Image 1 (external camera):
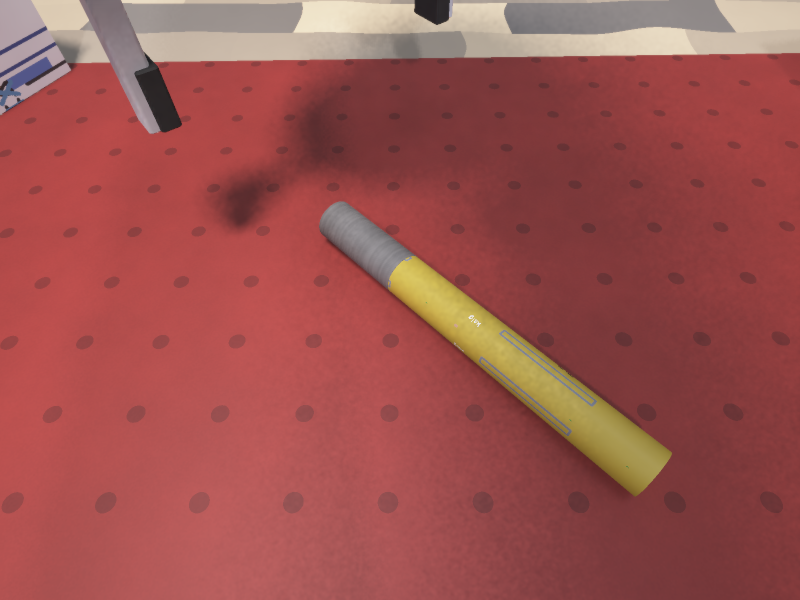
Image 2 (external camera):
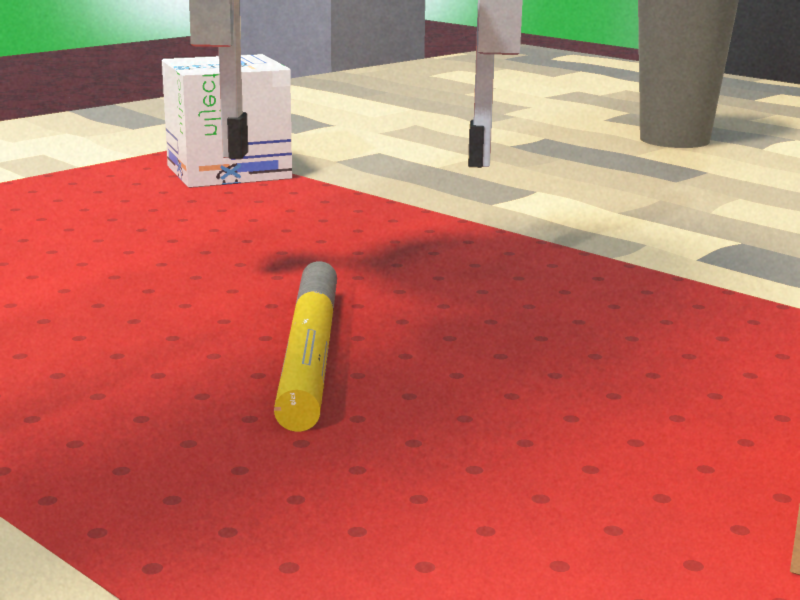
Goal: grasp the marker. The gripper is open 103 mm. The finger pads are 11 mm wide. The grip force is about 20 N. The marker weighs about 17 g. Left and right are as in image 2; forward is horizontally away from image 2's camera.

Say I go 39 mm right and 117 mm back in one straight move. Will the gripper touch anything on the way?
No.
